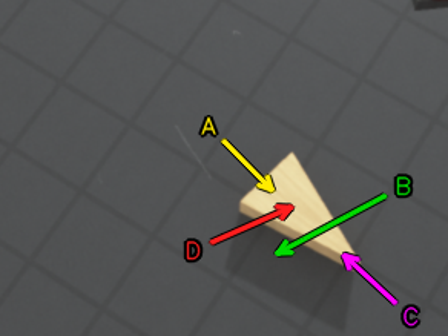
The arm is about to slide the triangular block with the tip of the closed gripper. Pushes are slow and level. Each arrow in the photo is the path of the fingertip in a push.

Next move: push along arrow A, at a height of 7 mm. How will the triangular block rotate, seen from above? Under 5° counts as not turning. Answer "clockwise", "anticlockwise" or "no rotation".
no rotation
